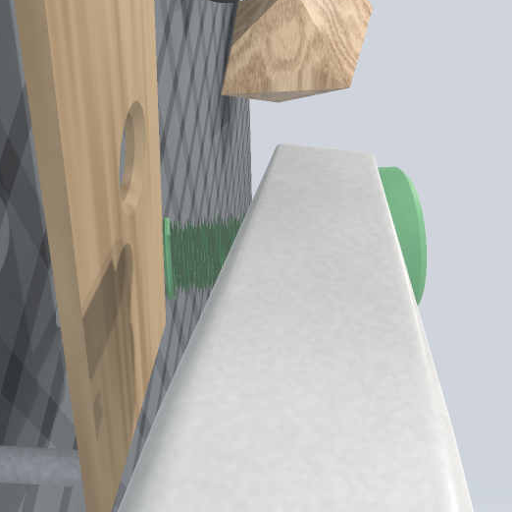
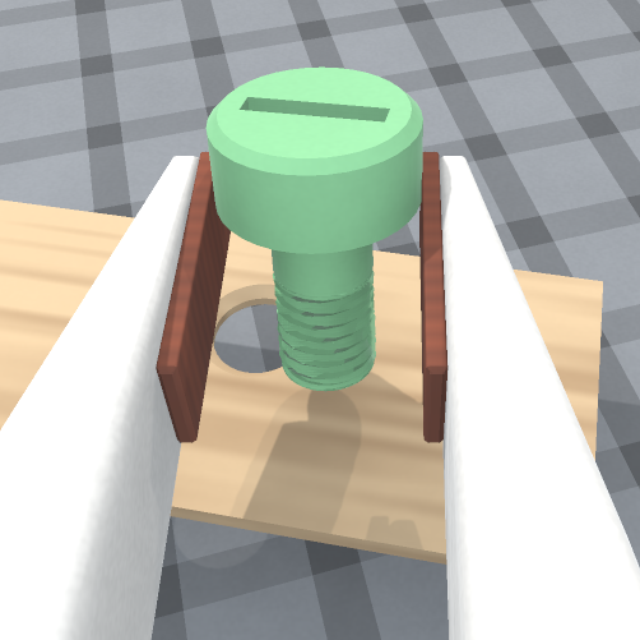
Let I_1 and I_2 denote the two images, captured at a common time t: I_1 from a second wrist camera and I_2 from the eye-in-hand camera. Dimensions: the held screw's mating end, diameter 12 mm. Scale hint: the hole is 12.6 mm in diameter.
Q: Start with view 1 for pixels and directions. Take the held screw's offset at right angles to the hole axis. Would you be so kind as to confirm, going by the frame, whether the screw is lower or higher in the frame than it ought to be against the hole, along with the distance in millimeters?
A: Lower, 13.5 mm
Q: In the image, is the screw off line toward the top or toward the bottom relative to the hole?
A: Toward the bottom
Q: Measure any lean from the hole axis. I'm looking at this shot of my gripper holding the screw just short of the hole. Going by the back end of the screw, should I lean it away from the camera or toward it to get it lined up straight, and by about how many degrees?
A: Toward the camera, 8°
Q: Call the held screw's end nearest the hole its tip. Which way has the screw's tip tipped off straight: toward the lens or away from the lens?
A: Toward the lens, by 8°.
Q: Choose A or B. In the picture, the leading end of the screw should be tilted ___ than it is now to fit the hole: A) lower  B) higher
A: B
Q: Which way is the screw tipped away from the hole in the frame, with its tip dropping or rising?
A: dropping
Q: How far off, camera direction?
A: 0.6 mm too far from the camera.
